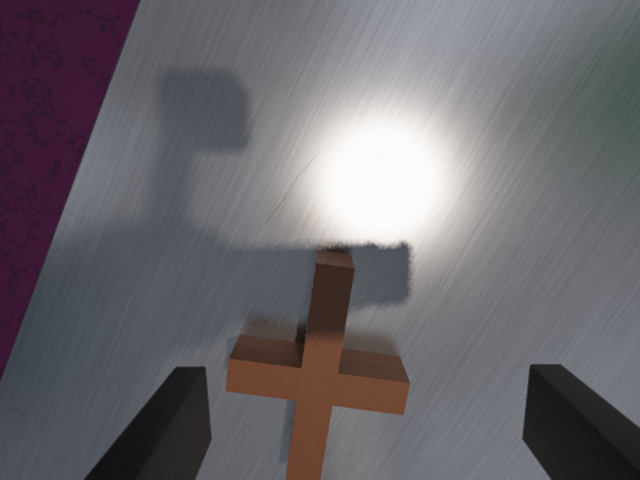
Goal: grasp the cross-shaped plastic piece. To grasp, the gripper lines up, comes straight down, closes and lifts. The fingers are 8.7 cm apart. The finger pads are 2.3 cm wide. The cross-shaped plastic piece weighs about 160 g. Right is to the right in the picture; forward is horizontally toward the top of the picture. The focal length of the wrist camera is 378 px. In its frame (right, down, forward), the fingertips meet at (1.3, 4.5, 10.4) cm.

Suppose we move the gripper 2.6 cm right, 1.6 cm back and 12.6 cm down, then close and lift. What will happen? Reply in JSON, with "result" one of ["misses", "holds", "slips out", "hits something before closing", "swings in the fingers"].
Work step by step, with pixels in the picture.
Open fingertips: (316, 299) and (459, 297)
Their height above the table: 2.3 cm
Way in: a finger hits the cross-shaped plastic piece at (307, 323).
Answer: {"result": "hits something before closing"}

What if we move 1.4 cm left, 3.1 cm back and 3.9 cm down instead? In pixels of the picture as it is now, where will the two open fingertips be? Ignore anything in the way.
(207, 411) and (428, 410)

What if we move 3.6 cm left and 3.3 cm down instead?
(138, 346) and (377, 344)

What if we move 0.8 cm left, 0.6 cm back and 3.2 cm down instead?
(213, 364) and (454, 362)

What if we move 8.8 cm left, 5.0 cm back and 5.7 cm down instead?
(61, 422) and (251, 421)

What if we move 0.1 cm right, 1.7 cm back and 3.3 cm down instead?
(241, 390) and (477, 389)

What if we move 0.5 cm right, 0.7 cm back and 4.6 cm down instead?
(256, 347) and (475, 345)

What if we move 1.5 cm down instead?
(223, 374) and (500, 372)
